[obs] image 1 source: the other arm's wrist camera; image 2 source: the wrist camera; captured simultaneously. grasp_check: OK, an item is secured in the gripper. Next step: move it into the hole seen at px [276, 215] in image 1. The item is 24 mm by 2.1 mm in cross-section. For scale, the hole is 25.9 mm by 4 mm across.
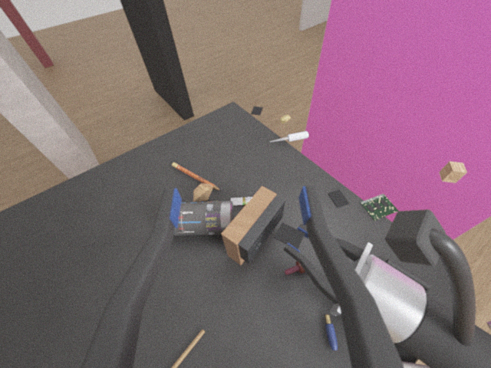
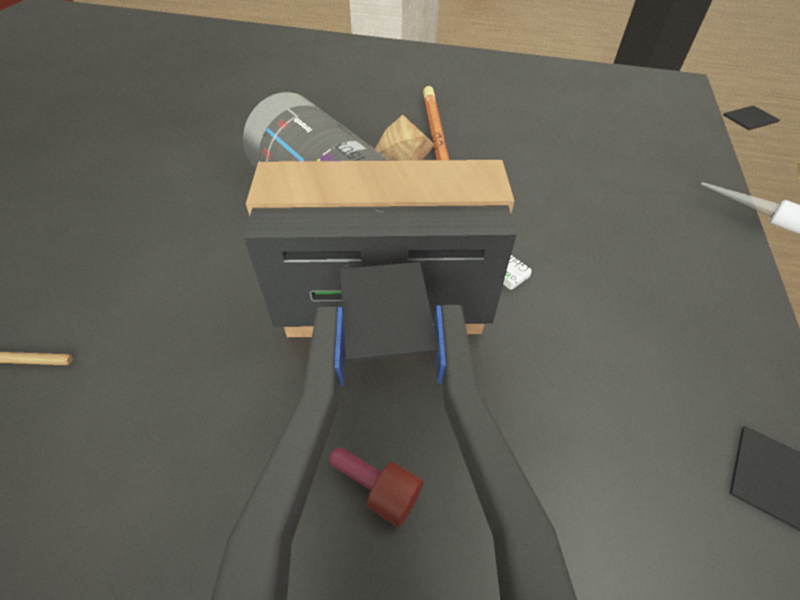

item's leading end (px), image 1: [278, 229]
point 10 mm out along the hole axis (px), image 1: [282, 219]
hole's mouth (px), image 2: [446, 254]
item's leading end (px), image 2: [380, 267]
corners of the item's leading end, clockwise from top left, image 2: [340, 268], [419, 261], [419, 266], [340, 273]
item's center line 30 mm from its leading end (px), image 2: [392, 349]
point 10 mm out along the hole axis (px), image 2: [448, 276]
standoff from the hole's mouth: 16 mm
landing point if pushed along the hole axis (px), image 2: [380, 232]
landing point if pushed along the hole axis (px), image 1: [267, 223]
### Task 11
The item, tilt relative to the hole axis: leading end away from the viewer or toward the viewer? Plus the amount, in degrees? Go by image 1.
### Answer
toward, 2°
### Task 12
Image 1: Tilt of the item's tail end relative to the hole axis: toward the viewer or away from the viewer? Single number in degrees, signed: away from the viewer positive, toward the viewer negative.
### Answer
2
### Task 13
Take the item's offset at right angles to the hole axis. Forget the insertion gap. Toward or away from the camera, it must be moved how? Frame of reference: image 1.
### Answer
Away from the camera
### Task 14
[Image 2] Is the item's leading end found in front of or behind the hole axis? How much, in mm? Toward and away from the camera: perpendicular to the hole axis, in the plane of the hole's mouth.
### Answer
in front, 12 mm
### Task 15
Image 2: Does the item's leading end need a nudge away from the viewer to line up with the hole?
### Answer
yes
